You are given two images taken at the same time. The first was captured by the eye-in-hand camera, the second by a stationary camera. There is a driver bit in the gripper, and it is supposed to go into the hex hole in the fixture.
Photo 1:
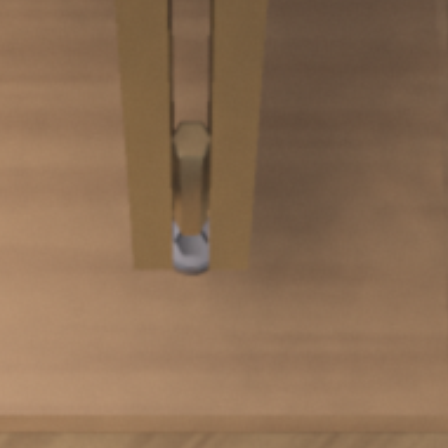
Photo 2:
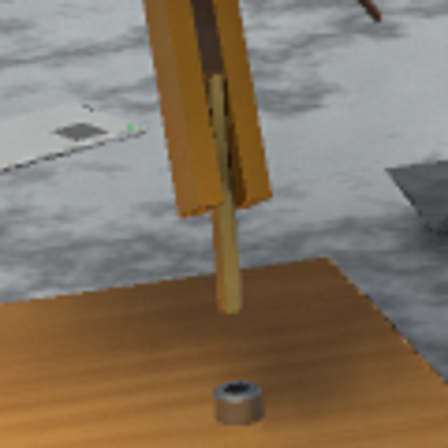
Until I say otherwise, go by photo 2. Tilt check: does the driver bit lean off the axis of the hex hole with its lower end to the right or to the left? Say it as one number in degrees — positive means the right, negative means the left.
0

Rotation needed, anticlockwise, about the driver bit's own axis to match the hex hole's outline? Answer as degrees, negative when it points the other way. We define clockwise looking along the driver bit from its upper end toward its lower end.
0
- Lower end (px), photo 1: [190, 221]
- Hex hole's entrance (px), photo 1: [191, 240]
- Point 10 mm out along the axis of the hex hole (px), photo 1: [191, 222]
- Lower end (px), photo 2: [230, 310]
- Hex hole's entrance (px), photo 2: [237, 388]
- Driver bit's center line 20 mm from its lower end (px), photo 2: [219, 161]
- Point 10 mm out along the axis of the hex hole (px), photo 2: [231, 315]
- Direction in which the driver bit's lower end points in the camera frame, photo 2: [0.10, 0.97, 0.23]
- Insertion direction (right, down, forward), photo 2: [0.10, 0.97, 0.22]
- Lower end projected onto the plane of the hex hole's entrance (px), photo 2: [236, 388]
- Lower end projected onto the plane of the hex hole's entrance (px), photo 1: [190, 241]
